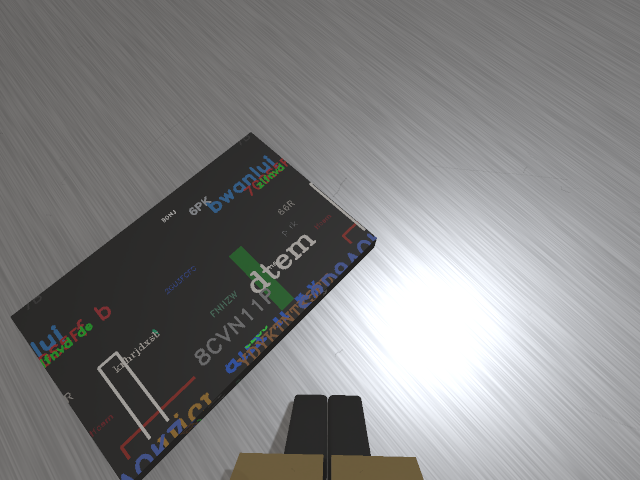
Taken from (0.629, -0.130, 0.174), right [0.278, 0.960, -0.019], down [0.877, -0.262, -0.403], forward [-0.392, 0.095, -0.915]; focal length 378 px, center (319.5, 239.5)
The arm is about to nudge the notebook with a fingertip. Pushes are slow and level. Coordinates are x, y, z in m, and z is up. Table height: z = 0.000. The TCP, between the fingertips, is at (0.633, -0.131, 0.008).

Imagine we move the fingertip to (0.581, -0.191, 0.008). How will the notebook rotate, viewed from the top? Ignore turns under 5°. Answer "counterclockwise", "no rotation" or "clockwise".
clockwise

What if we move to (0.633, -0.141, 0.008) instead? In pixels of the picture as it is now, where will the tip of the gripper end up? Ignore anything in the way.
(304, 425)

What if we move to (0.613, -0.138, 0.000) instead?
(299, 373)
